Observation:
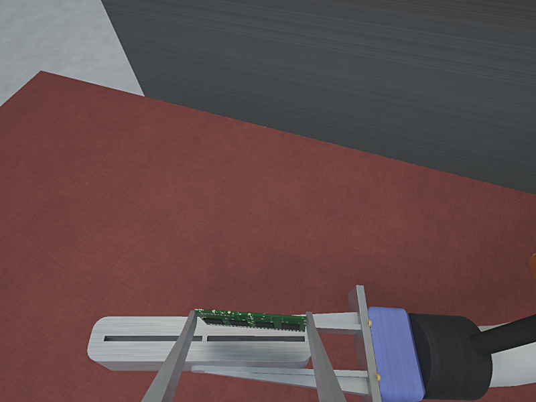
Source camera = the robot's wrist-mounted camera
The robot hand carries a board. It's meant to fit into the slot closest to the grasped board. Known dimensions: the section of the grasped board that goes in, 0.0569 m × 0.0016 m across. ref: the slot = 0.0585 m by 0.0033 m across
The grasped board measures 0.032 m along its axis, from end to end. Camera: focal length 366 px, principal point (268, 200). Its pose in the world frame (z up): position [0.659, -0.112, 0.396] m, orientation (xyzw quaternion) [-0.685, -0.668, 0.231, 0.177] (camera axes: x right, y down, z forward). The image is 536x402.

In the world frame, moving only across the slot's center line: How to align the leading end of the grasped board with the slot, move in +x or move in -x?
+x

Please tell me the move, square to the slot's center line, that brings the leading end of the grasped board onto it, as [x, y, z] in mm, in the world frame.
[3.4, 0.1, 0.1]

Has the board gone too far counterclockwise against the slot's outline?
No

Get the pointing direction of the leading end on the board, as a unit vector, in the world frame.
[-0.06, -0.02, -1.00]

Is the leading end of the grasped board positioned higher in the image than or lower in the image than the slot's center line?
Higher

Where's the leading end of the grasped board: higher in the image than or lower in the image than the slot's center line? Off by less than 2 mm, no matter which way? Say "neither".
Higher

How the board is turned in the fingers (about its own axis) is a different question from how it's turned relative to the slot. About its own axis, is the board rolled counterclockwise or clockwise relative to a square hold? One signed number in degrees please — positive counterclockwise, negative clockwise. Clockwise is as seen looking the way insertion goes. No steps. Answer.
-4

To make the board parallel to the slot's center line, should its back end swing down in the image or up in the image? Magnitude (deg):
Up, 4 degrees

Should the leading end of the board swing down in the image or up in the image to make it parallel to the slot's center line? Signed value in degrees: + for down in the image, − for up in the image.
4

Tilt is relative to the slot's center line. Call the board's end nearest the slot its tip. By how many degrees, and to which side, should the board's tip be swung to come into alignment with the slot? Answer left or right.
4 degrees, left

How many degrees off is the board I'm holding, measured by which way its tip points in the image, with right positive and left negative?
4°

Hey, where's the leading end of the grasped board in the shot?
(255, 327)

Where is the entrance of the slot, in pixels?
(255, 338)

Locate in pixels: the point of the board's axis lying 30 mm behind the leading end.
(250, 314)

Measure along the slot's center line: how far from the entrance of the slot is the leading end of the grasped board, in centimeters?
Unclear when looking along the axis: probably 0.00 to 2.40 cm. A look from the side would settle it.

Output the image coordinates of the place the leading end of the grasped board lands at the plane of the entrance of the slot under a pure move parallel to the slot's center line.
(255, 332)

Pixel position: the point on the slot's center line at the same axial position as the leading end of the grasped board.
(255, 333)

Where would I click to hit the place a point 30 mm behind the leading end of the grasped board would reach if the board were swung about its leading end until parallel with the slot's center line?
(254, 310)

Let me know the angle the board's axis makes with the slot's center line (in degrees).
6 degrees
